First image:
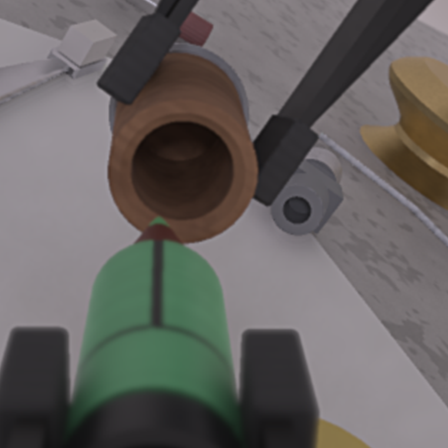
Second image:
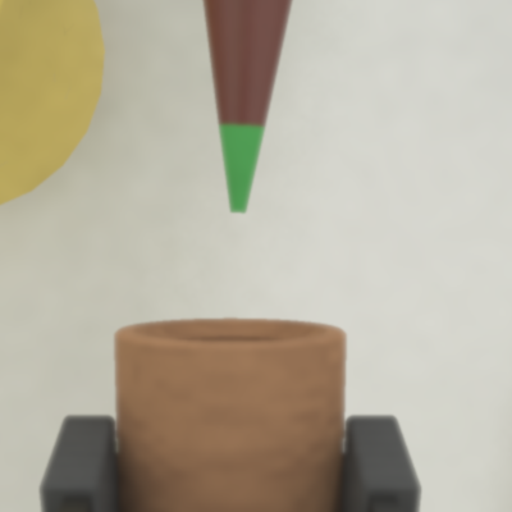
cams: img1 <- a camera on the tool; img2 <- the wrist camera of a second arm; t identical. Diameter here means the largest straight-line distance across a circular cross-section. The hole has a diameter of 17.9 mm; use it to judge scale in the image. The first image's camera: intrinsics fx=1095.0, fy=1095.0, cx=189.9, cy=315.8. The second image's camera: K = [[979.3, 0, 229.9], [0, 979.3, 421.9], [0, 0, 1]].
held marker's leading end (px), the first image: (158,222)
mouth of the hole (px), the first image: (182,174)
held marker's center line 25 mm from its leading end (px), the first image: (157,272)
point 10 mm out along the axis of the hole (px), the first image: (183,193)
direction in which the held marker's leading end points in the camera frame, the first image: [-0.02, -0.36, 0.93]
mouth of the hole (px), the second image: (230,329)
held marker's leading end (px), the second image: (238,212)
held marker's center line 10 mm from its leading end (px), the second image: (242,120)
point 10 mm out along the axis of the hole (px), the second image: (230,238)
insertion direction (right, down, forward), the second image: [0.00, 0.98, 0.21]
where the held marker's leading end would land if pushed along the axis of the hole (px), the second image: (237,324)
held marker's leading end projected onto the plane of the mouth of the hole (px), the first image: (158,196)
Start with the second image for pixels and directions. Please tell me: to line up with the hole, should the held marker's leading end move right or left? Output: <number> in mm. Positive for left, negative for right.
0.9
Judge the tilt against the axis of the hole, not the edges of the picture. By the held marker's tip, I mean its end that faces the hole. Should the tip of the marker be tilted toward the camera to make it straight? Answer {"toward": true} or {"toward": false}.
{"toward": true}
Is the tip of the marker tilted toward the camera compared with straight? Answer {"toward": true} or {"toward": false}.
{"toward": false}
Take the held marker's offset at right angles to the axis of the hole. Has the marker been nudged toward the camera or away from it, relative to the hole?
Away from it
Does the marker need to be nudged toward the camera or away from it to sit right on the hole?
Toward it
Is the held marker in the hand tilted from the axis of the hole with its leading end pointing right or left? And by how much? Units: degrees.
2 degrees left
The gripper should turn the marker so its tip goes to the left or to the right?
So the tip goes to the right.
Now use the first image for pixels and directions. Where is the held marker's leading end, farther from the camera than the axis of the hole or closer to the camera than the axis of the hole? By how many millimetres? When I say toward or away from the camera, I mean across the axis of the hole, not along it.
3.9 mm farther
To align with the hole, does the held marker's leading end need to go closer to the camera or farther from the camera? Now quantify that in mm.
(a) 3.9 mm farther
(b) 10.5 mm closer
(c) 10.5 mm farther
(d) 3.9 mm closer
d
